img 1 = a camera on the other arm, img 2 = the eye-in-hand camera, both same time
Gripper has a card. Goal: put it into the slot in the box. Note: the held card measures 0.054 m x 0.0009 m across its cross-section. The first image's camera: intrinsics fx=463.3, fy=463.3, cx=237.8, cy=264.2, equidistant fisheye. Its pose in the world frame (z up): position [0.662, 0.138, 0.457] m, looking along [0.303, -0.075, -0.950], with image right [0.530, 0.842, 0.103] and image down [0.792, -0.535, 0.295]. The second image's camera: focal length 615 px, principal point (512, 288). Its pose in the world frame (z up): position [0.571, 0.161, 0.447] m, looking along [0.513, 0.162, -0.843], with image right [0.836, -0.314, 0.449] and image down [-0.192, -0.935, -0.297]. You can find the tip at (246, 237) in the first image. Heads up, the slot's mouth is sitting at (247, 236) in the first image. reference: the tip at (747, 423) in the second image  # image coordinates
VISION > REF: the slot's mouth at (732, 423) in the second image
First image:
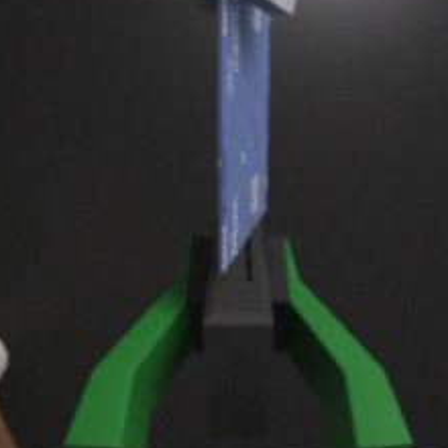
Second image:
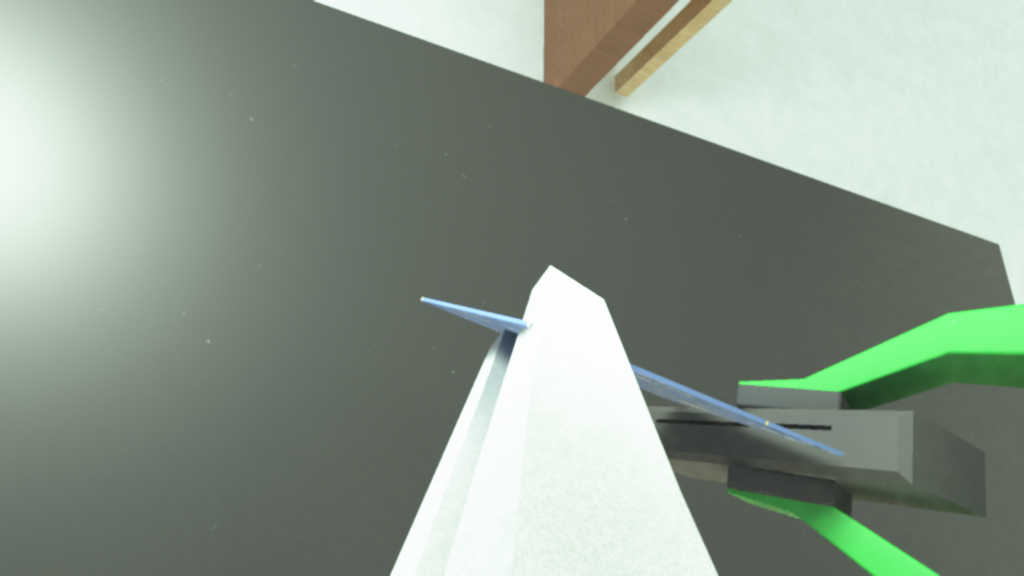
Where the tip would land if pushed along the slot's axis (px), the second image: (753, 426)
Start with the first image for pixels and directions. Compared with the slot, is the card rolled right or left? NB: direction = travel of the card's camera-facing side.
Left
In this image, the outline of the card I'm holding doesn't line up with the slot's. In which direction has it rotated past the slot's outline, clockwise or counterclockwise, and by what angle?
Clockwise, 13.9°.
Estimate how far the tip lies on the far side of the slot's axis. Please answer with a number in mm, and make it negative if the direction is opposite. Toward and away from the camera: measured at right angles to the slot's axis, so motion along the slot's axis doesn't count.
-6.6
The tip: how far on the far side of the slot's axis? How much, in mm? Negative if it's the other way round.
-6.6
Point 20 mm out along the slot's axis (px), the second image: (684, 403)
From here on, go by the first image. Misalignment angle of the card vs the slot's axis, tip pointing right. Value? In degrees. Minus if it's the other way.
-0.3
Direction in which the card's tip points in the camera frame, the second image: [0.82, 0.36, 0.44]
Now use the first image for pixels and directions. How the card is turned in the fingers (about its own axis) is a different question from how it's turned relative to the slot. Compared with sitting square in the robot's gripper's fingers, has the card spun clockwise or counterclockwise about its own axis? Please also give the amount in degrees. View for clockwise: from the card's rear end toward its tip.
Counterclockwise, 31.6°
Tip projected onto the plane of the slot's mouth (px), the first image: (246, 245)
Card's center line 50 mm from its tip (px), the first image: (248, 59)
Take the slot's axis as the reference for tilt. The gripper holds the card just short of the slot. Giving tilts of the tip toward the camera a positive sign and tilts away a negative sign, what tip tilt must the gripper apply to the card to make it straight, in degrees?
-3.7°
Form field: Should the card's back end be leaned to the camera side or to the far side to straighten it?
The back end should be leaned 3.7° to the camera side.
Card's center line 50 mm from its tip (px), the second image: (601, 364)
